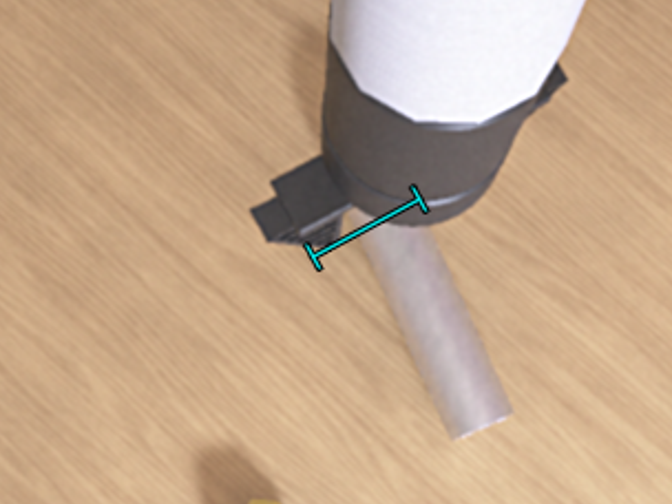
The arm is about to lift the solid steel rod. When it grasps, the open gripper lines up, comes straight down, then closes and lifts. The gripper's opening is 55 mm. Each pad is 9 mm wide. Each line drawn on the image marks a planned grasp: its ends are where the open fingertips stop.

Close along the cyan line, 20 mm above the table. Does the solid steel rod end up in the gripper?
No
